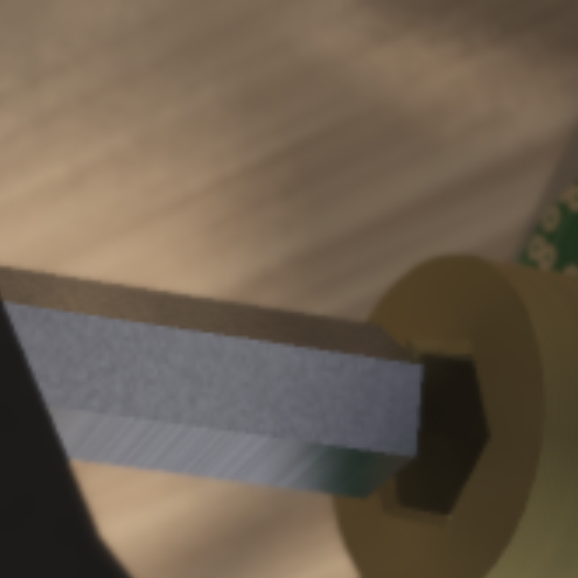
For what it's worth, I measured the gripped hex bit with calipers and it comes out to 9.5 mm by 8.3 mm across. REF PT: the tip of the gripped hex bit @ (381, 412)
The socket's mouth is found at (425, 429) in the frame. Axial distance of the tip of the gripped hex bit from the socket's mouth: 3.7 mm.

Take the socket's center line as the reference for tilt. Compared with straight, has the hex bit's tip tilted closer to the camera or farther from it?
Farther from the camera.
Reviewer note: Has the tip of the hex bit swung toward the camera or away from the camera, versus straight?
The tip has swung 3° away from the camera.
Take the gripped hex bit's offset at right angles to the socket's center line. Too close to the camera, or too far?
Too close.
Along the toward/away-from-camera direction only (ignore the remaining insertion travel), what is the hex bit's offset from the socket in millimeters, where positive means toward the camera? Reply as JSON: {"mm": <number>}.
{"mm": 2}
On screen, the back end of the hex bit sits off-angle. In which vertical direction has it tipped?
Down
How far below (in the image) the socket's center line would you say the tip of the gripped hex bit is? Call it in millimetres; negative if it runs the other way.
-1
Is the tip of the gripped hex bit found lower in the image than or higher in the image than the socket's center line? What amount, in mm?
higher, 1 mm
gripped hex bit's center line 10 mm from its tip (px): (213, 388)
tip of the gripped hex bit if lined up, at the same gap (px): (363, 418)
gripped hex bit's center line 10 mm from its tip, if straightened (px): (210, 381)
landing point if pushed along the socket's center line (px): (444, 423)
